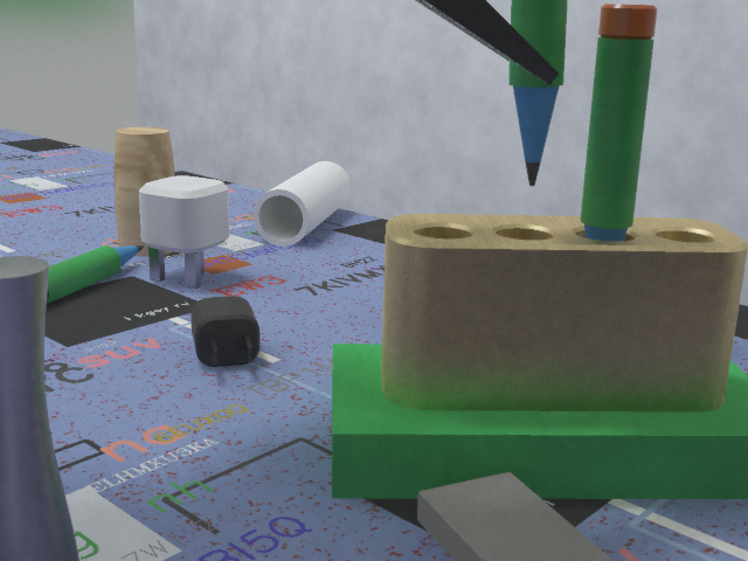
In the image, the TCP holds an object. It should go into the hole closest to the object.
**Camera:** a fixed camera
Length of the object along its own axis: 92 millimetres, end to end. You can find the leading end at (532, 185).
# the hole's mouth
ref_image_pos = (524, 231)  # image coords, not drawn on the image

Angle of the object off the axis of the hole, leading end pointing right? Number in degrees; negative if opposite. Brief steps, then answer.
Leading end at (532, 185)
30 mm back along its center line: (536, 82)
If it were straight, that would be at (540, 82)
The difference has a component of 4.2 px left
At about 3.56 px/mm, that's 4.2 / 3.56 = 1.2 mm
Its upper end leans asin(1.2 / 30) = 2° that way, so its leading end points right
Answer: 2
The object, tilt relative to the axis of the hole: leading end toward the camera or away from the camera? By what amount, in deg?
2° away
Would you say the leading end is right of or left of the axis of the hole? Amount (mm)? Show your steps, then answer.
Leading end at (532, 185), hole at (524, 231)
Gap along the axis ≈ 14.1 mm
Pushed straight in, it lands at (528, 231)
Its miss has a component of 3.8 px right
Scale that way ≈ 3.38 px/mm
Offset = 3.8 / 3.38 = 1.1 mm
Answer: 1.1 mm right
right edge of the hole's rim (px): (554, 233)
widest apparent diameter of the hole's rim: 58 px
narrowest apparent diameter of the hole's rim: 14 px
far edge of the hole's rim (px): (525, 225)
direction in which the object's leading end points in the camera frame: [0.02, 0.95, 0.32]
